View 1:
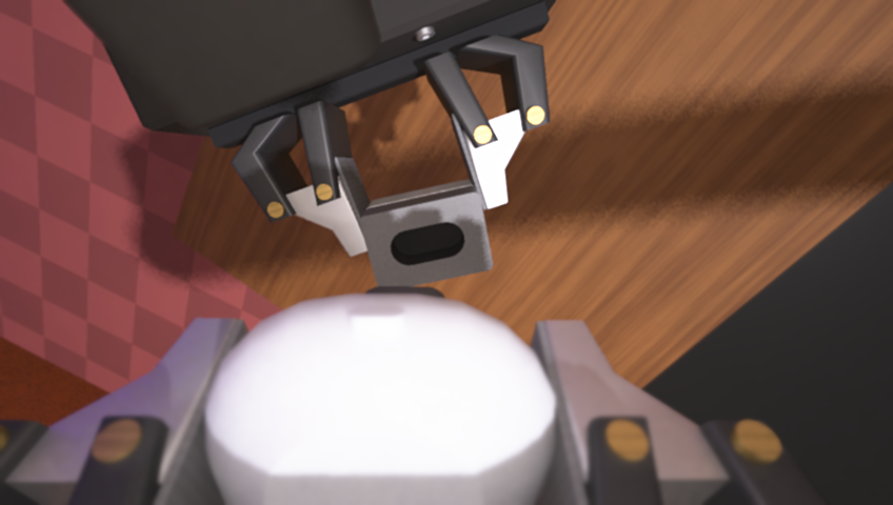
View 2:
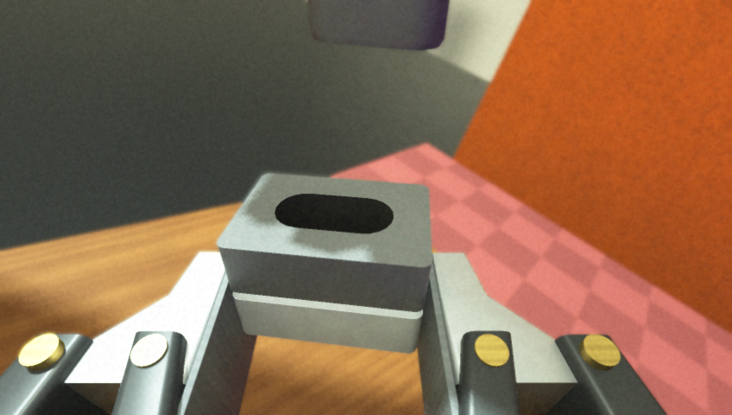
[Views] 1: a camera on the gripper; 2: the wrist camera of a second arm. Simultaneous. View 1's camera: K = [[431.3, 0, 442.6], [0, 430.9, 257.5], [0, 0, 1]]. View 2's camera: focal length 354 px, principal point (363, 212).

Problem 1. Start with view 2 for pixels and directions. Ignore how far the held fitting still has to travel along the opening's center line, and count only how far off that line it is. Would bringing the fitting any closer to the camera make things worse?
No
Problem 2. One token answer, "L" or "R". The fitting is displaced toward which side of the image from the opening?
R
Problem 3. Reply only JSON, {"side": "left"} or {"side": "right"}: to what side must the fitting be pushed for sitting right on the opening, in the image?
{"side": "left"}
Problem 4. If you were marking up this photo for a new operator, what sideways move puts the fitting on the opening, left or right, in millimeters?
Left, 6.4 mm
